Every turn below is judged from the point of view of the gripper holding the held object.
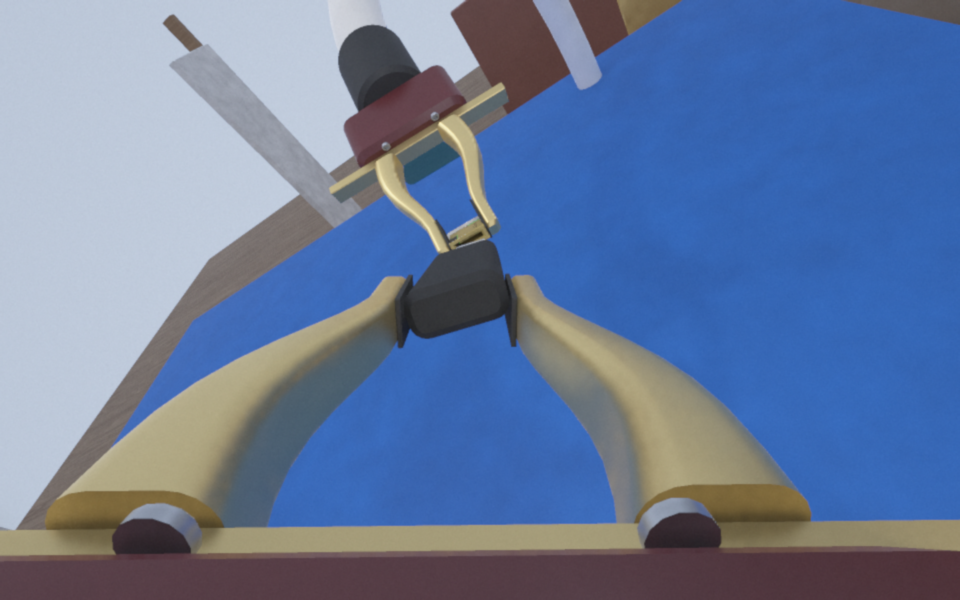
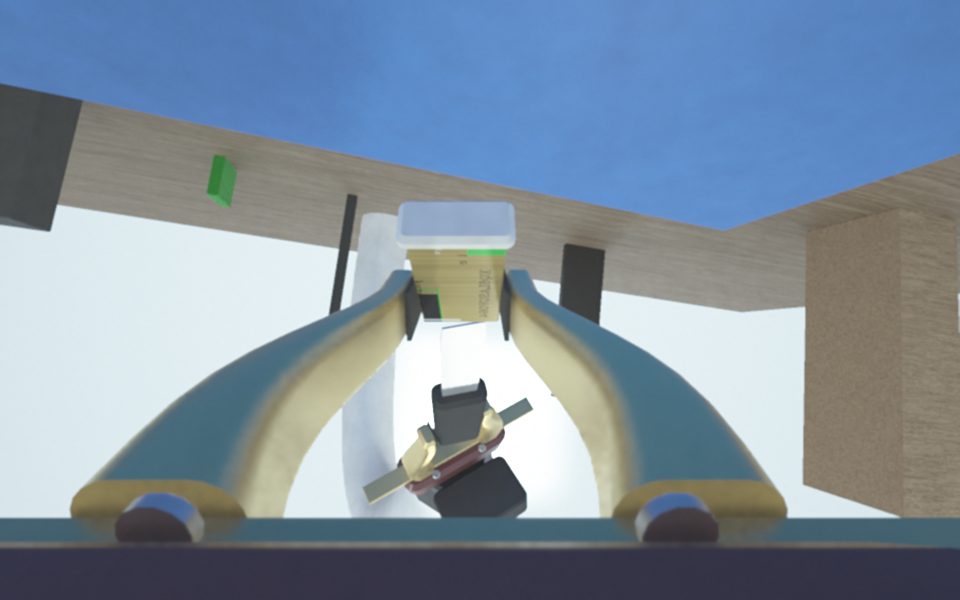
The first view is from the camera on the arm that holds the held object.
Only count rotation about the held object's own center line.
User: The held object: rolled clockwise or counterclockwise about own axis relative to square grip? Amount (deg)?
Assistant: Counterclockwise, 17 deg
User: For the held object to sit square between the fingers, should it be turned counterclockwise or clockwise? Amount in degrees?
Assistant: Clockwise, 17 deg
